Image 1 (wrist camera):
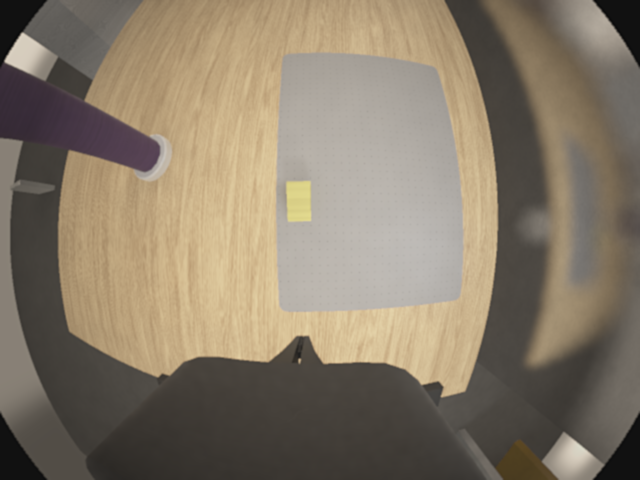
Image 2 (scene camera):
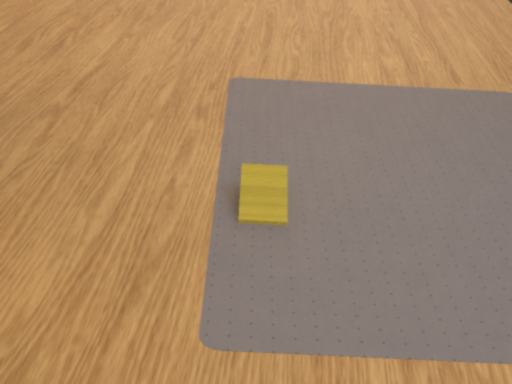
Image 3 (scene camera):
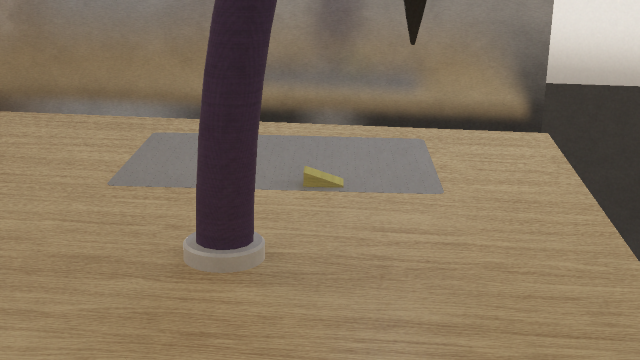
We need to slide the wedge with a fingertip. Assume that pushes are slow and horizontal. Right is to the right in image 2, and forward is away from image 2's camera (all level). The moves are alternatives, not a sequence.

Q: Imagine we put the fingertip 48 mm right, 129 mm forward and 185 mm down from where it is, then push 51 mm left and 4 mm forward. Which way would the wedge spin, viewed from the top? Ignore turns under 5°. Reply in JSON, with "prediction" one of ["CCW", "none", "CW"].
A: {"prediction": "CCW"}

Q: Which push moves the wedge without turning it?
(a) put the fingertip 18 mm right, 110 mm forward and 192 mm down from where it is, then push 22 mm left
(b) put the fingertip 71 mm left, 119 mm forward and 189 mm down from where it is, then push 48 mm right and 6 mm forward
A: (b)

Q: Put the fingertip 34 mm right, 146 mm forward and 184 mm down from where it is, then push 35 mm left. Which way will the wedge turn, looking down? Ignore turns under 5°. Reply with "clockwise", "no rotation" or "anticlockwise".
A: anticlockwise

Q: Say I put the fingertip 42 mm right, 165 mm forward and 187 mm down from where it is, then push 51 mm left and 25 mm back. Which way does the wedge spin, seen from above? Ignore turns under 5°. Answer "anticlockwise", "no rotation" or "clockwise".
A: anticlockwise

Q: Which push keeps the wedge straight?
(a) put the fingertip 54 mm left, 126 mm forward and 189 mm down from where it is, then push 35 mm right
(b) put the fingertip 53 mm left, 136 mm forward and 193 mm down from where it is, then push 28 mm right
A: (a)

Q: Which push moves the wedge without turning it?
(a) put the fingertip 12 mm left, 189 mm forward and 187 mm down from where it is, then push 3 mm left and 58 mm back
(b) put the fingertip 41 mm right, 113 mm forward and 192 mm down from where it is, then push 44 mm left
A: (a)
